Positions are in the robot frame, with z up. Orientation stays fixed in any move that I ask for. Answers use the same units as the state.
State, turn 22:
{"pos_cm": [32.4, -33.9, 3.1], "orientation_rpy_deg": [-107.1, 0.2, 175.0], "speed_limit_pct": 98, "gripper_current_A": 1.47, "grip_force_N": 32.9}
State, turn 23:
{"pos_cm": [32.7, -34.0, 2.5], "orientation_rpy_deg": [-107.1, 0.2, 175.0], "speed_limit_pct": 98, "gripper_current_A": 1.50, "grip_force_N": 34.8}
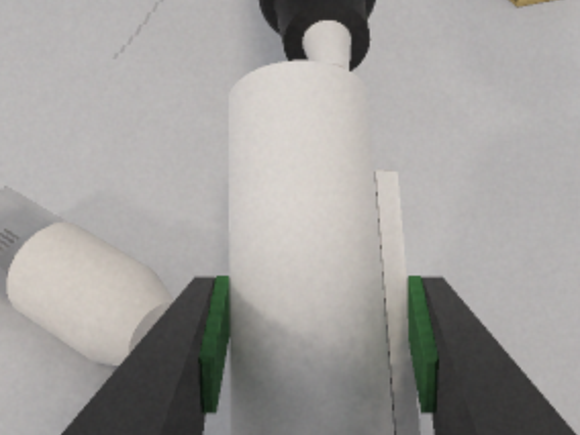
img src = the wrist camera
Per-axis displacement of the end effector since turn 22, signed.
[0.3, -0.1, -0.6]
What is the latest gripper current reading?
1.50 A
